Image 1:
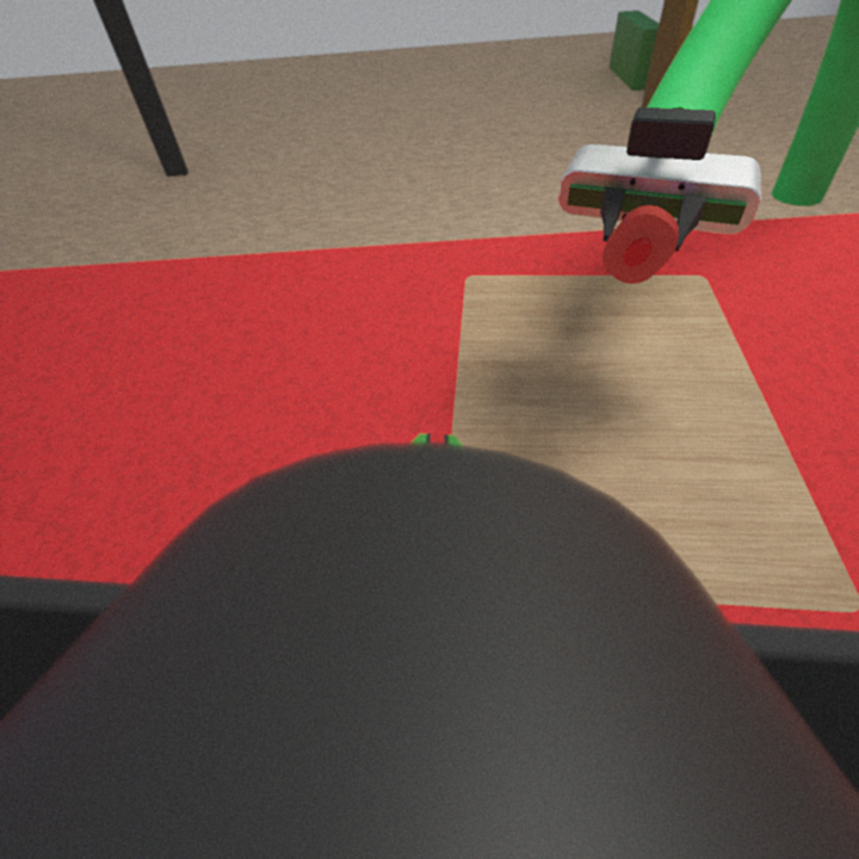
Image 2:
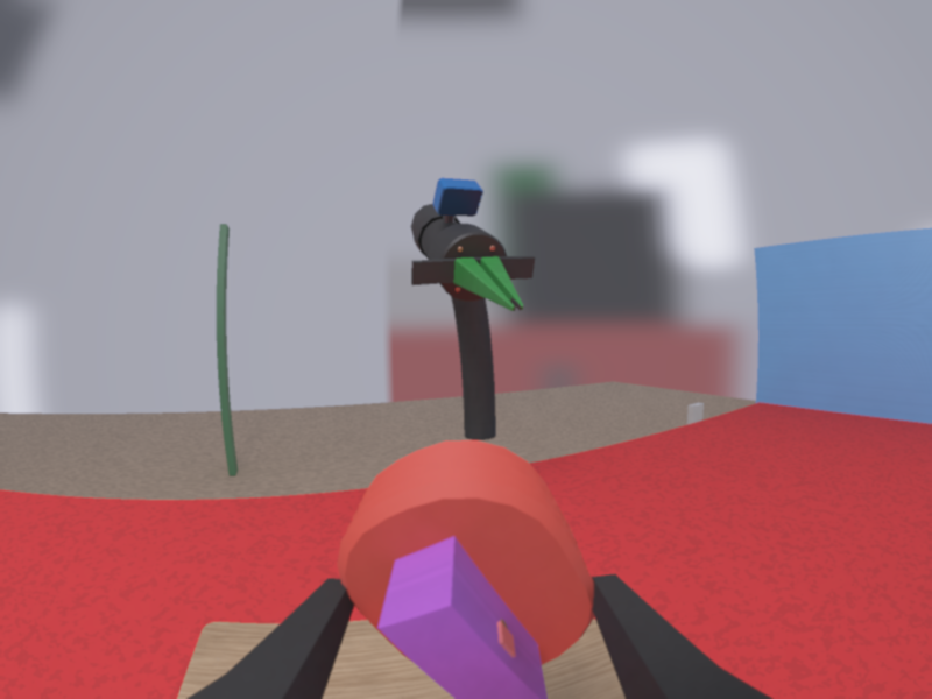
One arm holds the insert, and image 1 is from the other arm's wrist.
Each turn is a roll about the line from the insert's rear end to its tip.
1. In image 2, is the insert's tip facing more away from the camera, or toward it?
away

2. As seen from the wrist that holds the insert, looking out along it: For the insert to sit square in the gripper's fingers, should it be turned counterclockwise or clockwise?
clockwise

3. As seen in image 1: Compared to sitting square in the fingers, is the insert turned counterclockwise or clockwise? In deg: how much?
clockwise, 28°
